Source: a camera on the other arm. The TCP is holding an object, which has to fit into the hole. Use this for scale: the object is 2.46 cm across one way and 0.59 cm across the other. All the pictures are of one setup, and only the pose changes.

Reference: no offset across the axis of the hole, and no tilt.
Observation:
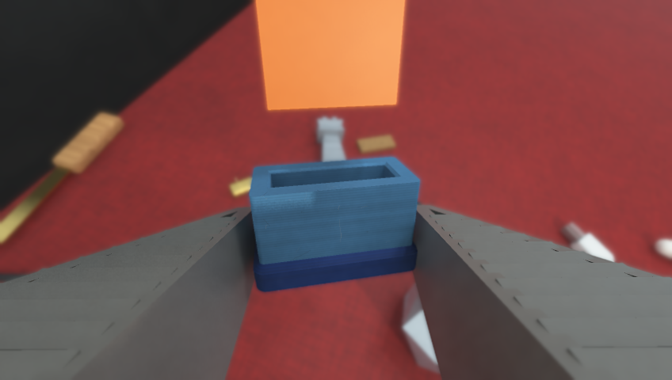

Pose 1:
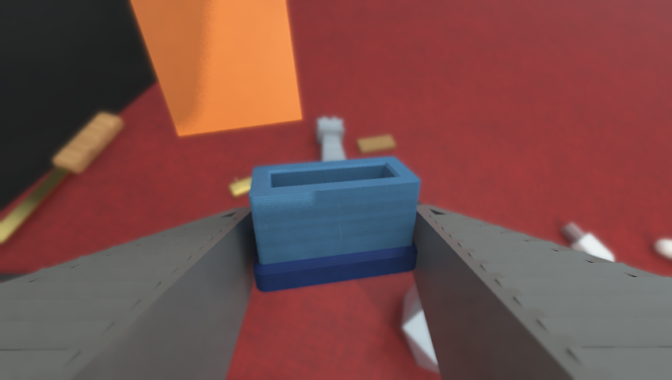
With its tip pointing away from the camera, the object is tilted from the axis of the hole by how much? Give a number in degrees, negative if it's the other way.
+2
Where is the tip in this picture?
[243, 124]
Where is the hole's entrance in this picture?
[332, 173]

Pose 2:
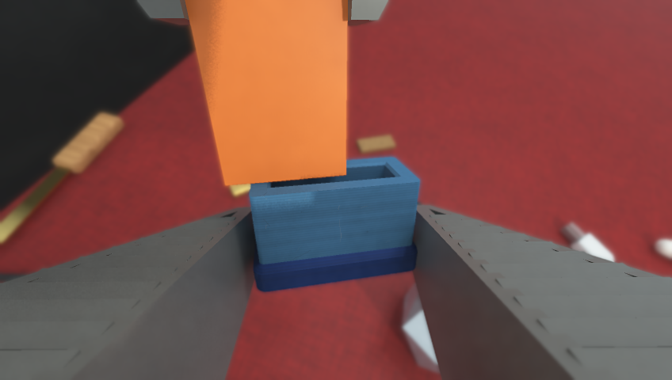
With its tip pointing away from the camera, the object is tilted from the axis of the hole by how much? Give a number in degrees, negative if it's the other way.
+2
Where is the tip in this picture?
[287, 175]
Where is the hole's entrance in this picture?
[332, 173]

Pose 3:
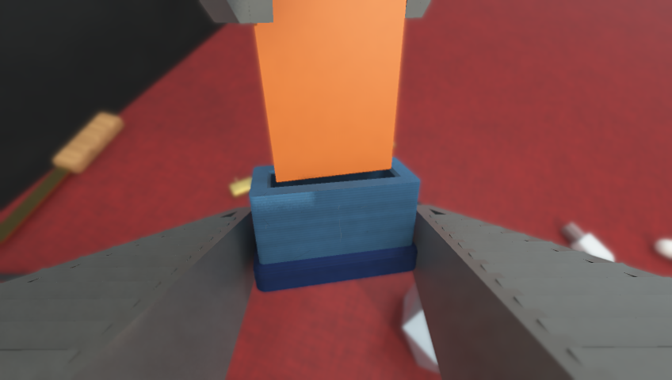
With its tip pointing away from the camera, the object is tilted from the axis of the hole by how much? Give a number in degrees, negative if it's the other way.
+5
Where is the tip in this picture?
[332, 169]
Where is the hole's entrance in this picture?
[332, 173]

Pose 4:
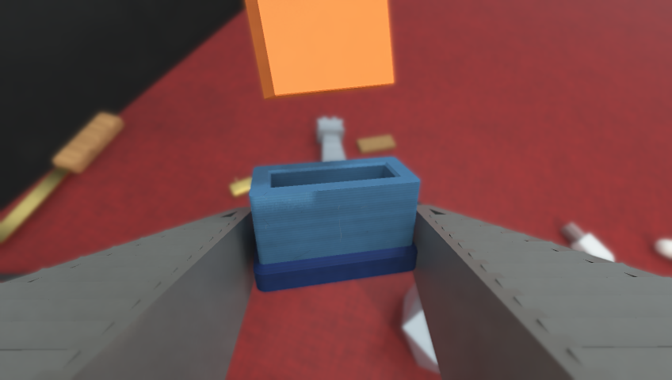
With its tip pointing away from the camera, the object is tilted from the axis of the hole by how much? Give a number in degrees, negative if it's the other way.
-11
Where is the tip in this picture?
[333, 91]
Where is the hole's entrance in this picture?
[332, 173]

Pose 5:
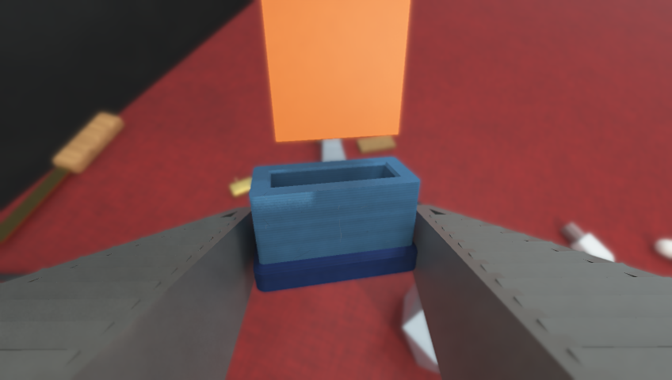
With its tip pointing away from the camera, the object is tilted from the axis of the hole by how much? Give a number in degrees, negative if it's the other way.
0
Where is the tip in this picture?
[336, 135]
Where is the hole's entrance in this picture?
[332, 173]

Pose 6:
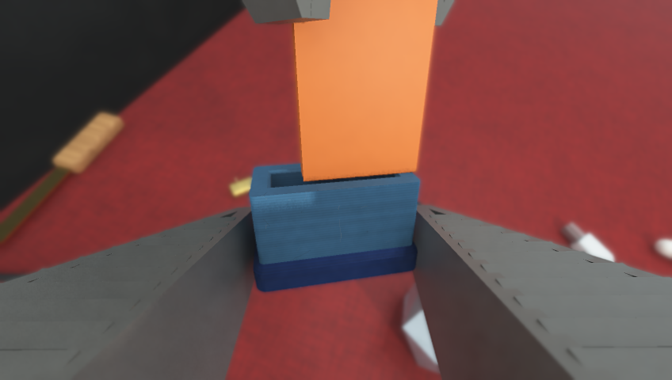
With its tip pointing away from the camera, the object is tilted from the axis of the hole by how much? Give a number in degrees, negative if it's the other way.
0
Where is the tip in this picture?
[358, 171]
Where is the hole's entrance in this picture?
[332, 173]

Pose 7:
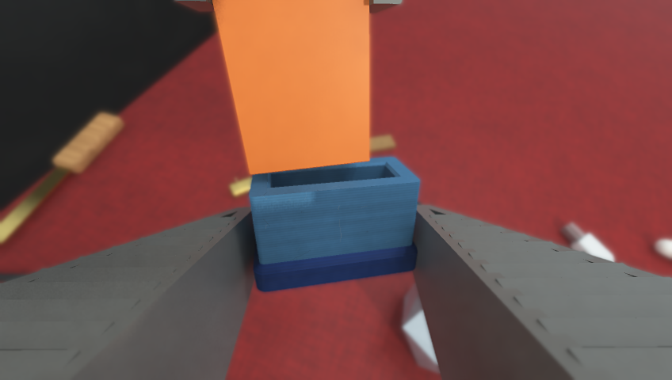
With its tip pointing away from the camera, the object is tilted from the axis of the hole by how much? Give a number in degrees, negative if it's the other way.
+1
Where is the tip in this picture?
[310, 163]
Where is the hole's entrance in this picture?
[332, 173]
